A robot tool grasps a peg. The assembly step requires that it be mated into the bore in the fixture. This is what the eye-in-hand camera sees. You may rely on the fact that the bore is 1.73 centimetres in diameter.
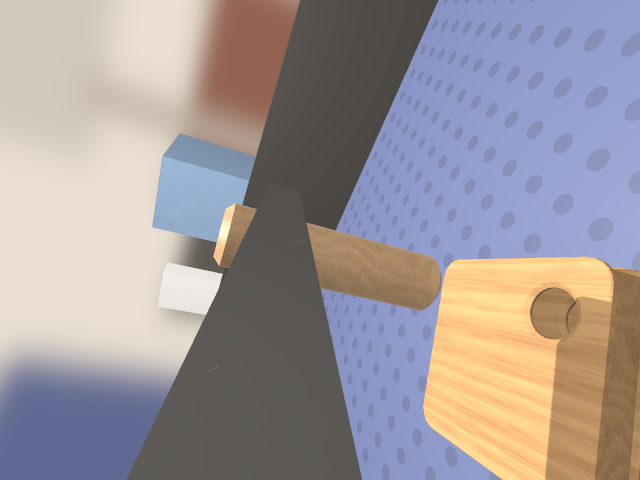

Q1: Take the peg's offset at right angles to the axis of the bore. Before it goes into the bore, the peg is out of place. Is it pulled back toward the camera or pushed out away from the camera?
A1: Pushed out
